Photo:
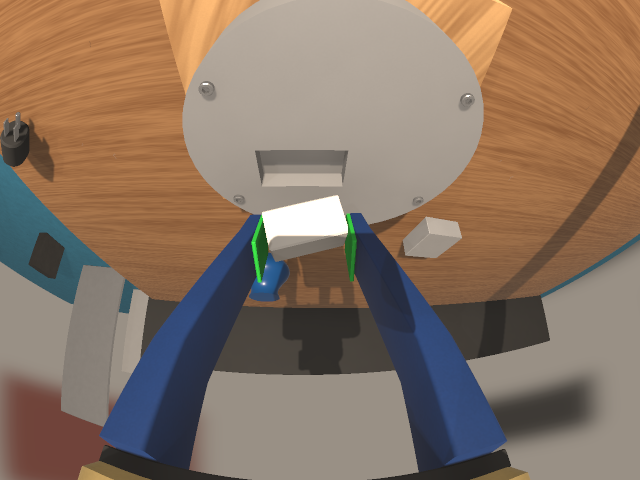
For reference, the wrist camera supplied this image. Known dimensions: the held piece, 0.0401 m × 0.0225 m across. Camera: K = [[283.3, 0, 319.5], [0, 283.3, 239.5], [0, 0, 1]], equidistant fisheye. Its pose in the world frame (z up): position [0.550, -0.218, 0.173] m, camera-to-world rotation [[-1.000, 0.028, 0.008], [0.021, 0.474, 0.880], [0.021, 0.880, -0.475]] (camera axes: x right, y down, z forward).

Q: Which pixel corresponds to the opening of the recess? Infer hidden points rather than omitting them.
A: (301, 169)
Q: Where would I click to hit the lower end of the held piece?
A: (300, 211)
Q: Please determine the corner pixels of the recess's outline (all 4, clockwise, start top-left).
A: (254, 150), (348, 150), (342, 186), (261, 186)
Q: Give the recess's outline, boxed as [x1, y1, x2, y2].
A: [254, 150, 348, 186]
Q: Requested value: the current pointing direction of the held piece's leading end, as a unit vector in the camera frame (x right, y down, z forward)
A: [-0.25, -0.92, 0.31]
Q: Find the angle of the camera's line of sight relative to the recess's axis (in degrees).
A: 47
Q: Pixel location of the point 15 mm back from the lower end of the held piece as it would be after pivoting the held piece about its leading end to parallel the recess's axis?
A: (300, 235)
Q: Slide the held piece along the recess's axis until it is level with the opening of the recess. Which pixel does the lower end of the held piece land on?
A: (300, 190)
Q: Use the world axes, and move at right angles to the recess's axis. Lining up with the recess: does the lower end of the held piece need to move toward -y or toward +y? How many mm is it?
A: 18 mm -y
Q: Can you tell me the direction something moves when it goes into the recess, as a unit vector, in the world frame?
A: [0.00, 0.00, -1.00]
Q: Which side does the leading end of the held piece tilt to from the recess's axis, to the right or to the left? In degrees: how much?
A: 14 degrees left
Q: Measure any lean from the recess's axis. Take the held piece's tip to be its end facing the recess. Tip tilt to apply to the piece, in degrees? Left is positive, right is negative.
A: -14°
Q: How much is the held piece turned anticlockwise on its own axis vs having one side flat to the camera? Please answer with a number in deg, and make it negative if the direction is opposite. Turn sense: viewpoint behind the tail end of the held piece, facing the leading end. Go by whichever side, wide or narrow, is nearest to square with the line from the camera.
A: -4
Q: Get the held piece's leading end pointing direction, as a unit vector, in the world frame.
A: [0.23, -0.17, -0.96]
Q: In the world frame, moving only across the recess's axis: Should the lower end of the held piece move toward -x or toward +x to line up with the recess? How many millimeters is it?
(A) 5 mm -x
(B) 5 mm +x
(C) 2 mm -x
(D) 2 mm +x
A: C
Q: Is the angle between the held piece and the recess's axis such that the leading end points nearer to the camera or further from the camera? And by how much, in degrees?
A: 9 degrees nearer
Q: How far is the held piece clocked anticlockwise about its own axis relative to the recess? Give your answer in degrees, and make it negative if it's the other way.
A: 2
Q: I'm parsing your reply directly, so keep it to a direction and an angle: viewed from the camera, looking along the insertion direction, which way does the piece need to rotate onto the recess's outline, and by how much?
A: clockwise 2°
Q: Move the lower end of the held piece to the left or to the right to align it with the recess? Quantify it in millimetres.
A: 0 mm
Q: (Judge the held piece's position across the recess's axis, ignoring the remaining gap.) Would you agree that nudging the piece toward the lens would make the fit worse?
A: No
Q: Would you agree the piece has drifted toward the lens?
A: No
